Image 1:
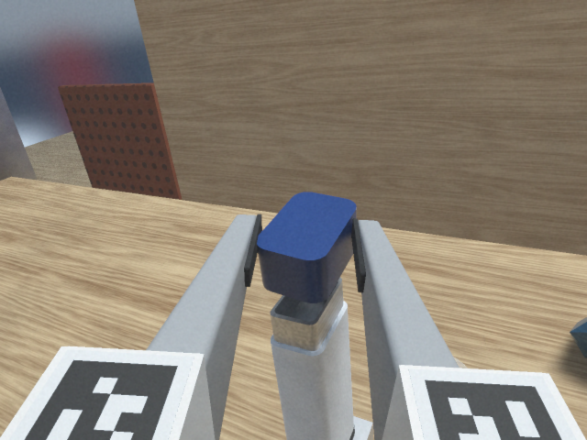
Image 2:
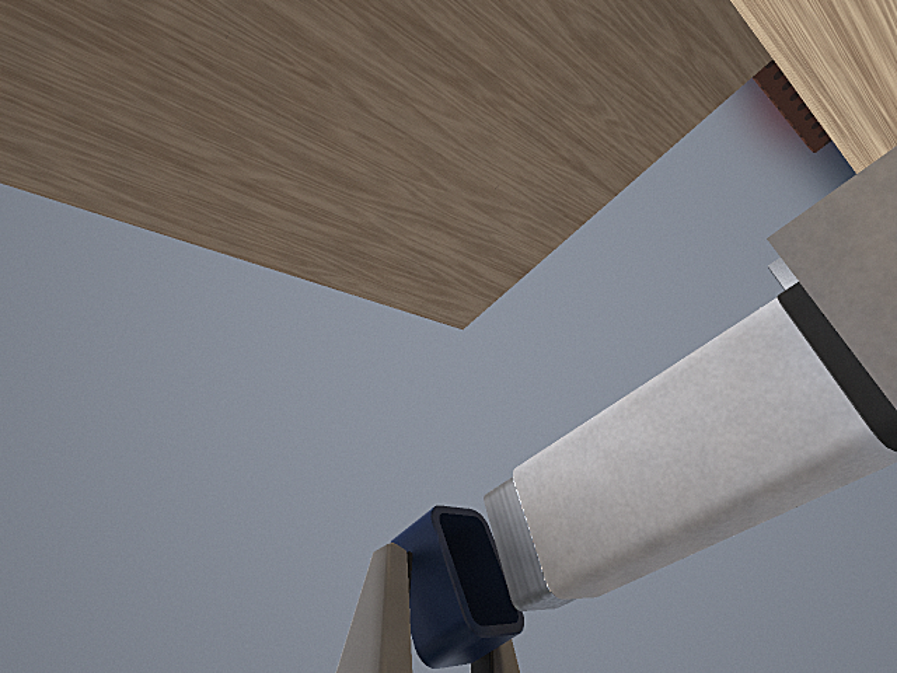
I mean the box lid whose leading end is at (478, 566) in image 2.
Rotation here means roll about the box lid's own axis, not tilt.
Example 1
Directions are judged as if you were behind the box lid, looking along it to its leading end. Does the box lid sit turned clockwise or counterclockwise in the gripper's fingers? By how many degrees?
23° clockwise
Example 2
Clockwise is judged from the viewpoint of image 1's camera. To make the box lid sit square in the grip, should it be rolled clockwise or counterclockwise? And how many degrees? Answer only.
23° counterclockwise
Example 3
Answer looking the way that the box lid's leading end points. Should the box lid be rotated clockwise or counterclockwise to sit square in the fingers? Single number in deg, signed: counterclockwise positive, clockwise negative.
+23
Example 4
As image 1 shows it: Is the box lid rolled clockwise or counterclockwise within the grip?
clockwise
